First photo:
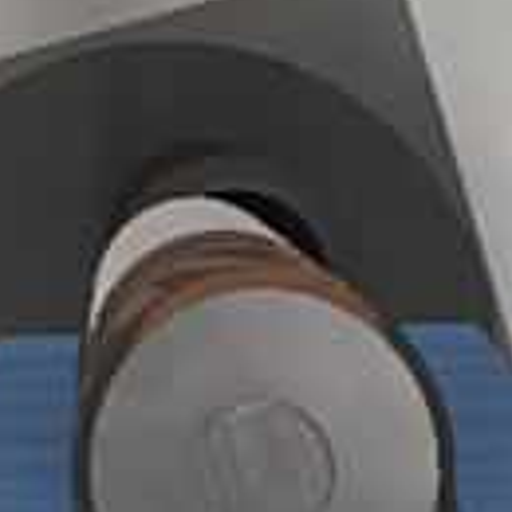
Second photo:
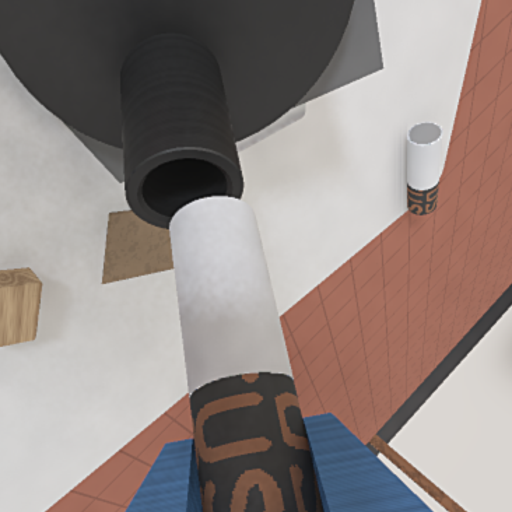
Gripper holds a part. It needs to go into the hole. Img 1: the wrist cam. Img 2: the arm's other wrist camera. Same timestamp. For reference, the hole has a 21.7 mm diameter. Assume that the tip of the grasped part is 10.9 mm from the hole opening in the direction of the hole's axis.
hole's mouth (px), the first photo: x=236, y=285
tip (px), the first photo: x=194, y=297
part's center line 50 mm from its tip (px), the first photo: x=233, y=392
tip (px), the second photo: x=212, y=224
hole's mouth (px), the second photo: x=185, y=194
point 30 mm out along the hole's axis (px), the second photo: x=198, y=296
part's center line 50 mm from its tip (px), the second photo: x=249, y=433
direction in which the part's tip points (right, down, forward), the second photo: [-0.14, -0.86, 0.49]
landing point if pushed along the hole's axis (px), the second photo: x=207, y=190
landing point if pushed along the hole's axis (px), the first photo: x=188, y=283

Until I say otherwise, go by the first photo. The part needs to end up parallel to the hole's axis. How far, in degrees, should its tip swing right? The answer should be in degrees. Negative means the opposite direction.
-1

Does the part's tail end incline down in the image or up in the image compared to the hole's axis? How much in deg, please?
up, 1°

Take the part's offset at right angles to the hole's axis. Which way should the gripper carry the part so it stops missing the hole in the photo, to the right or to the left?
It should carry it to the right.

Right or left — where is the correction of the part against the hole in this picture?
Right

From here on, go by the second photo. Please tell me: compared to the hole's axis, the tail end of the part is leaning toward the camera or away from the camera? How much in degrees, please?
away, 1°

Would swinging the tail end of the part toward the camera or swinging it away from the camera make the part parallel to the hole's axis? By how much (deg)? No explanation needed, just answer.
toward, 1°
